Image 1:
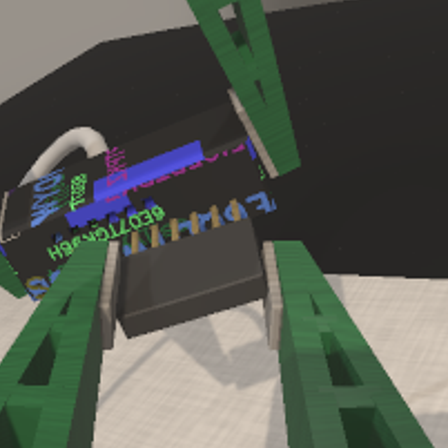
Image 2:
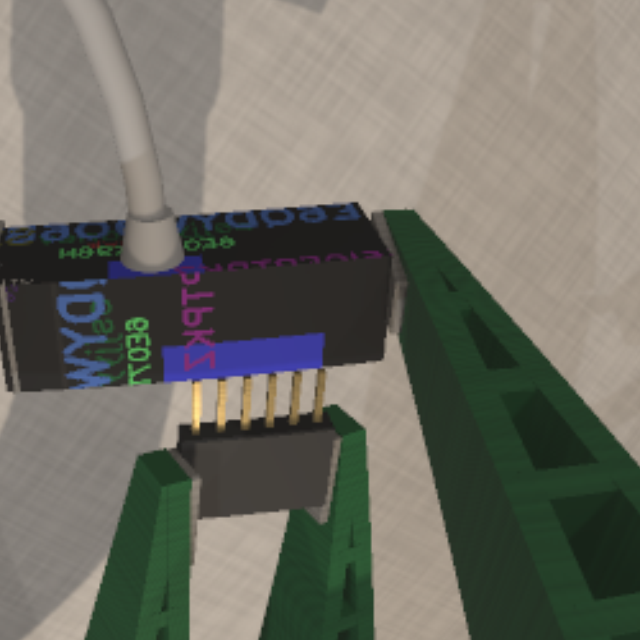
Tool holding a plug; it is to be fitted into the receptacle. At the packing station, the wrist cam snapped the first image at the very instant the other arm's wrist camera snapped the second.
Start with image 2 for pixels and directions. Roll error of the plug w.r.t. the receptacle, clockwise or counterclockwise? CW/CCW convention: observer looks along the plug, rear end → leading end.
clockwise
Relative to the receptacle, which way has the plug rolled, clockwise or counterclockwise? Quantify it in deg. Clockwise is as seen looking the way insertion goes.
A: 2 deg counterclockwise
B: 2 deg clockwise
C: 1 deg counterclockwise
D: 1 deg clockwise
B
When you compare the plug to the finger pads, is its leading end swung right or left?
left
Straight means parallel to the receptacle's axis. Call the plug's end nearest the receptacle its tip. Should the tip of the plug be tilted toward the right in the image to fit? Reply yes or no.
no
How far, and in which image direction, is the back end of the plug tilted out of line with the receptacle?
3° to the left
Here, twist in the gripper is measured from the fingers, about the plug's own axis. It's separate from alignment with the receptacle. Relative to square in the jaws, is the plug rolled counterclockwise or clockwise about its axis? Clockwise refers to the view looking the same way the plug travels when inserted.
counterclockwise
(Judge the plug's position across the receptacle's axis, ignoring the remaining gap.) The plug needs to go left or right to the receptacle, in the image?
Left
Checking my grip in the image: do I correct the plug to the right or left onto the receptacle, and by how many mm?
Left, 14 mm
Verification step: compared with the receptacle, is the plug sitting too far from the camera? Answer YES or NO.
YES
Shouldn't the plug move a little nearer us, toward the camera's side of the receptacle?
Yes
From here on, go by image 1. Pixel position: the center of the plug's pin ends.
[184, 218]
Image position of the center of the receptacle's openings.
[102, 221]
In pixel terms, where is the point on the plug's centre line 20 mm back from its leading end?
[191, 291]
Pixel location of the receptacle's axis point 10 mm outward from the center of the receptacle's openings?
[103, 253]
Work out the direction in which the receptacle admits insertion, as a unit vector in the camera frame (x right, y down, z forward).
[-0.10, -0.49, 0.86]
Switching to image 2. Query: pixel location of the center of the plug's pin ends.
[260, 376]
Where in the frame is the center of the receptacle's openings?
[158, 365]
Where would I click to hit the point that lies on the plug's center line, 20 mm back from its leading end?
[252, 485]
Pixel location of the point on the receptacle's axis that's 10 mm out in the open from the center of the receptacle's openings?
[161, 425]
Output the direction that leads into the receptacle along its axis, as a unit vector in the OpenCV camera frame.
[-0.04, -0.93, -0.36]
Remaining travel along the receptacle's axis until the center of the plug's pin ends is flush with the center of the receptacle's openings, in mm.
5 mm
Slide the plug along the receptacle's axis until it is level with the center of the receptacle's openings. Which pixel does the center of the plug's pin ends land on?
[260, 346]
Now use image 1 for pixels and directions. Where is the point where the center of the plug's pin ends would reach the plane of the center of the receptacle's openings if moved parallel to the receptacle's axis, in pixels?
[181, 203]
